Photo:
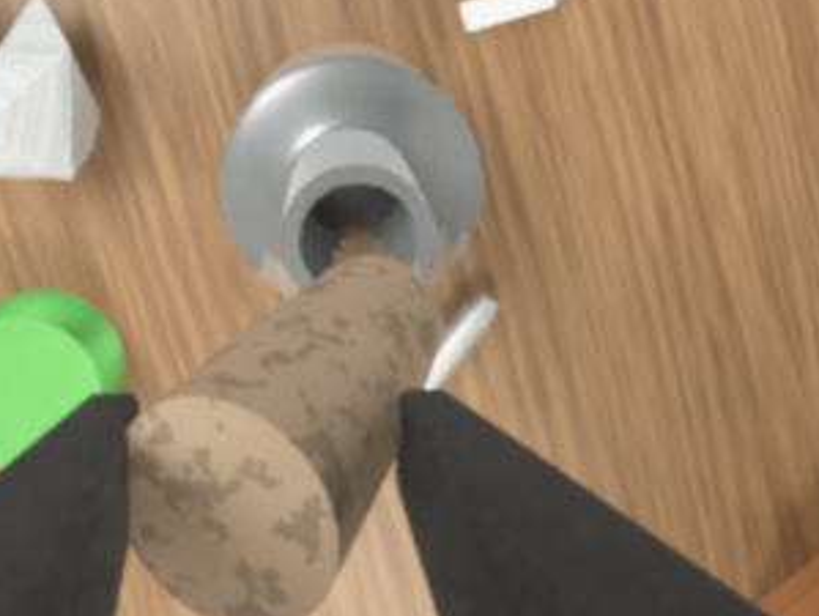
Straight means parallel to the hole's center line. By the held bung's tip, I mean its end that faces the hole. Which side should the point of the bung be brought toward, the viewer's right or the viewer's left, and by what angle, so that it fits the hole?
The viewer's left, 22°
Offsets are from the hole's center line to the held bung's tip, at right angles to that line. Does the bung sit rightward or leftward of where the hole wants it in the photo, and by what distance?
Rightward, 1.1 mm
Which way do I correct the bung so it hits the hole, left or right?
left
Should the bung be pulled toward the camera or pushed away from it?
pushed
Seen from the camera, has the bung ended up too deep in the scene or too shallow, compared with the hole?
Too shallow
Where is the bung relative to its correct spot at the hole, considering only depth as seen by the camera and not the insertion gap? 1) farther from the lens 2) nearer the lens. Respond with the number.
2
